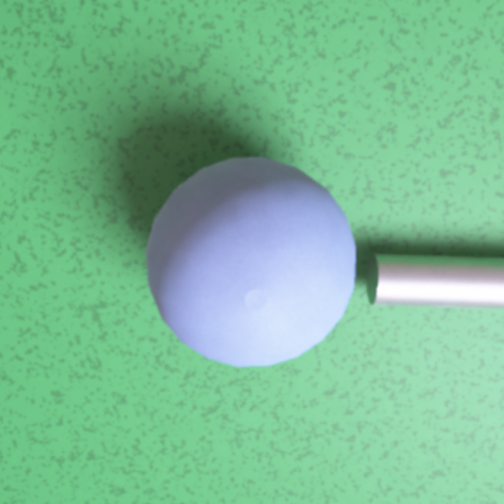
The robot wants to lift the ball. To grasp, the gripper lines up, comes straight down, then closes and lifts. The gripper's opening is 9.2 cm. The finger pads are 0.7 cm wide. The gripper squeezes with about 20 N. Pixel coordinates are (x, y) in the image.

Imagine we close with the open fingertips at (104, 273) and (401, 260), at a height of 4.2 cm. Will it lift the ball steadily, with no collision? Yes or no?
Yes
